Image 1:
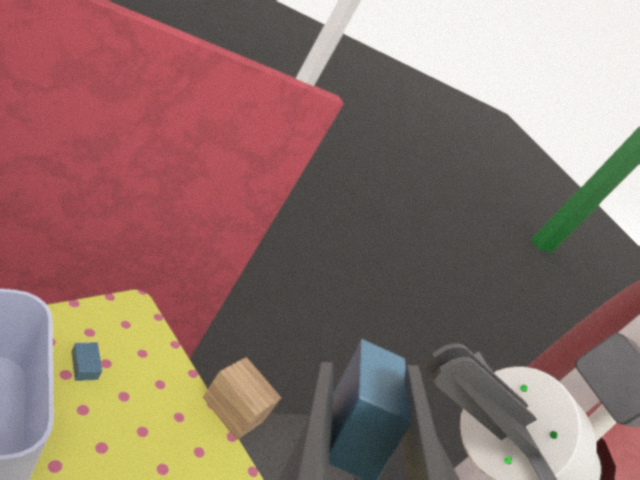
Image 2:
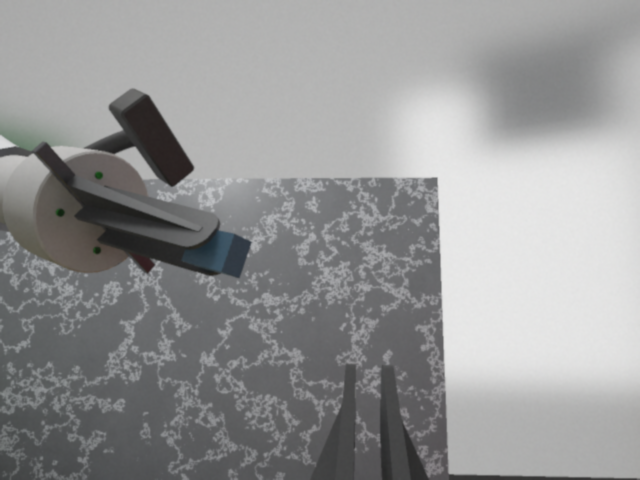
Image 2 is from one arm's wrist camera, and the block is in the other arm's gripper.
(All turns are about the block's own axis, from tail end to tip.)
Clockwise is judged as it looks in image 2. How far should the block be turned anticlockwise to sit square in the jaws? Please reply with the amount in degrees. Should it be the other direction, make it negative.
-24
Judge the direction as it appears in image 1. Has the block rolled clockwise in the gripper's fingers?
Yes
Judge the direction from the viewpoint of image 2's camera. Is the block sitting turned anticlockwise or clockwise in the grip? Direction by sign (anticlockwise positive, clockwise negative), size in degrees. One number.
24
